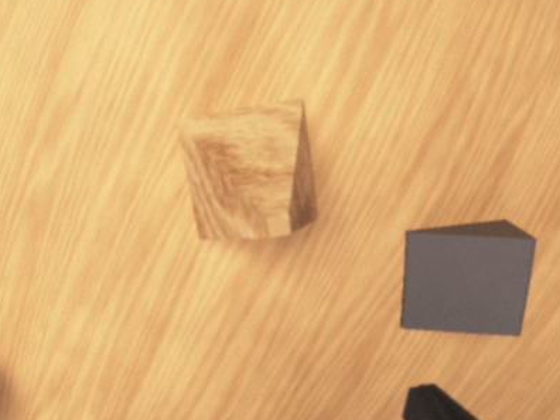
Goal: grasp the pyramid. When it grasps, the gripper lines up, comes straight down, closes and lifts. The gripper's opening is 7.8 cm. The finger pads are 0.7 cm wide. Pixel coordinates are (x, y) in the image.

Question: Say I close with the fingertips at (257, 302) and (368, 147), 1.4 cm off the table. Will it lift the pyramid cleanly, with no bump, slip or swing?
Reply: No.
